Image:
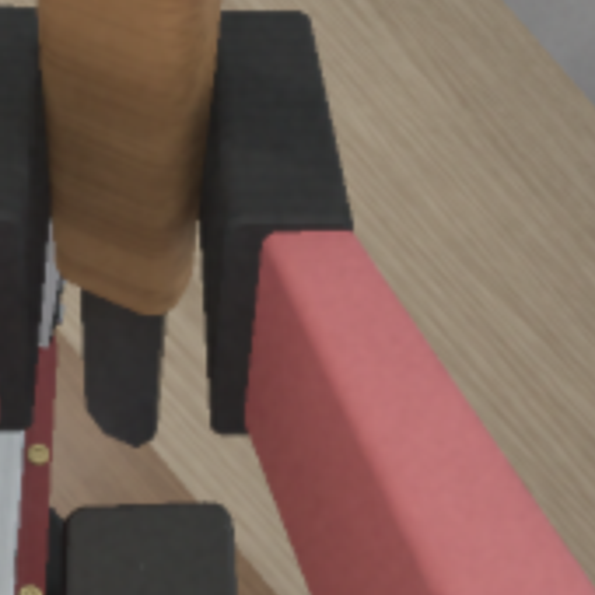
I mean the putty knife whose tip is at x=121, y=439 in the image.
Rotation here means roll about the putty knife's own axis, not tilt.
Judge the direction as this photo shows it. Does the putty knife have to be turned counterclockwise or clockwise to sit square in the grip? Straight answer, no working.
counterclockwise
